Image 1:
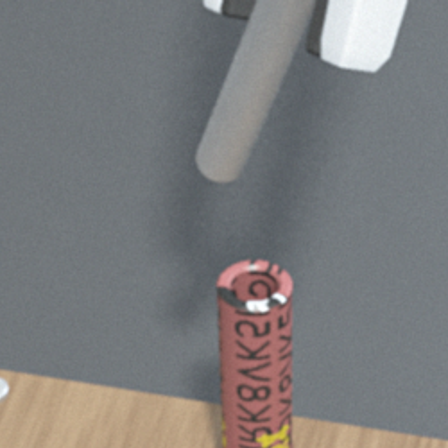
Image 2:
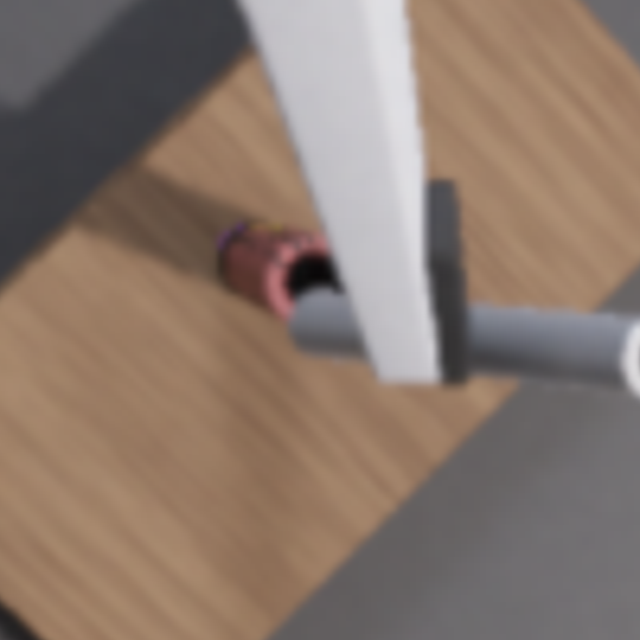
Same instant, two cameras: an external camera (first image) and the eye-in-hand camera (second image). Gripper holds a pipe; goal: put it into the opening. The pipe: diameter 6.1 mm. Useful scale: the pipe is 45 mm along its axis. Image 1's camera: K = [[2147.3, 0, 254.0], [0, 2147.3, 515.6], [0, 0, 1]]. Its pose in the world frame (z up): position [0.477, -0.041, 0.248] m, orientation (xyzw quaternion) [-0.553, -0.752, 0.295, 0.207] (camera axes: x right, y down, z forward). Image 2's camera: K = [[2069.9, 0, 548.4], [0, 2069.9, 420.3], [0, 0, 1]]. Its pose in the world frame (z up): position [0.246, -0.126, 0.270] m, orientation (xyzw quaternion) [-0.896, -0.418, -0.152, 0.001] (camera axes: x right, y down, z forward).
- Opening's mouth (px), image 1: (254, 283)
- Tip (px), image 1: (220, 160)
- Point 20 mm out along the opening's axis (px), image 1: (251, 161)
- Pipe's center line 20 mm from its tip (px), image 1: (256, 73)
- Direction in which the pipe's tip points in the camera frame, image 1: [-0.22, 0.35, 0.91]
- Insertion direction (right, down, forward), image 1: [0.01, 0.67, 0.74]
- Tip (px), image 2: (315, 324)
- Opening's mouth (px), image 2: (314, 282)
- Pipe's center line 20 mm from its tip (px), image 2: (450, 338)
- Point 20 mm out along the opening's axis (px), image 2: (350, 295)
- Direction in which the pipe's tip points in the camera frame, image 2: [-0.66, -0.09, 0.75]
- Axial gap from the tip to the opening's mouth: 19.3 mm
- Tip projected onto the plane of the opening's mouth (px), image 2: (284, 309)
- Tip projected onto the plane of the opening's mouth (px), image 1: (224, 278)

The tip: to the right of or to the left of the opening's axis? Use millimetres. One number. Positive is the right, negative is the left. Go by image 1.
-3.9

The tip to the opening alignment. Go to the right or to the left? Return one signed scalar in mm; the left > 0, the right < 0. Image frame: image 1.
-3.9

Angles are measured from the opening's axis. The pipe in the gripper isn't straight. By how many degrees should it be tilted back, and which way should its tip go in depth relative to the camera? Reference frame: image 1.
21.4°, tip toward the camera

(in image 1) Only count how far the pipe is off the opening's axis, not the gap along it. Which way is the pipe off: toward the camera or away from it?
Away from the camera, 1.2 mm.

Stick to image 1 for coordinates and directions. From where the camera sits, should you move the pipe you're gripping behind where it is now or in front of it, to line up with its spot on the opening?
In front

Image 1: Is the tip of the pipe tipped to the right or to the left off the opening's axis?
Left

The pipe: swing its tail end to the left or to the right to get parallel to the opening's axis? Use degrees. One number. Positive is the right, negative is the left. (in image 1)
-13.3
